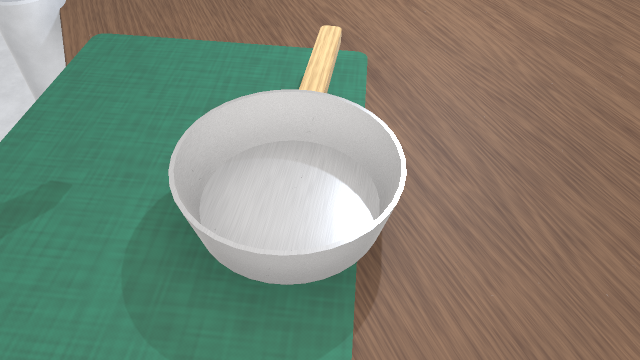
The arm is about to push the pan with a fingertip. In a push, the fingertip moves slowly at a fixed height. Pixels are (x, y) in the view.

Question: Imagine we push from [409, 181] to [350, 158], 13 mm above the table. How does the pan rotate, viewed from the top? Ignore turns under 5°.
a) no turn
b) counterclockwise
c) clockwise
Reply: b
